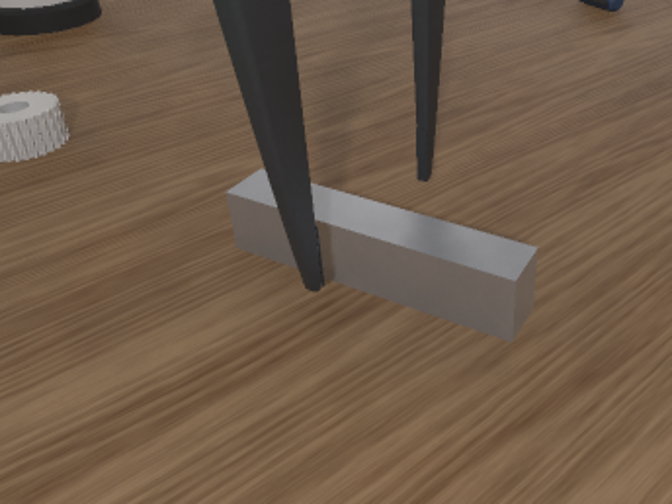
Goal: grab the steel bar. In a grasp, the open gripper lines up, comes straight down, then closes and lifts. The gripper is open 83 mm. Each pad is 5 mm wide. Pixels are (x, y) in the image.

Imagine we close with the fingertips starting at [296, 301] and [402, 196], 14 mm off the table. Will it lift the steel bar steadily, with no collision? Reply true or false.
true
